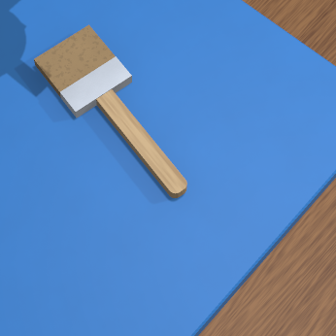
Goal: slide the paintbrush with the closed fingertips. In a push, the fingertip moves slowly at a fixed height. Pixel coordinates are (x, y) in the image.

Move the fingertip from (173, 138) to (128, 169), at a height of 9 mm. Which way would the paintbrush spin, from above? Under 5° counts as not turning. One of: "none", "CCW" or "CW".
CW

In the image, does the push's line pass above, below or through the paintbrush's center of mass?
Below it

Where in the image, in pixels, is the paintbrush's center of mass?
(103, 95)

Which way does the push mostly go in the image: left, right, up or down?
left
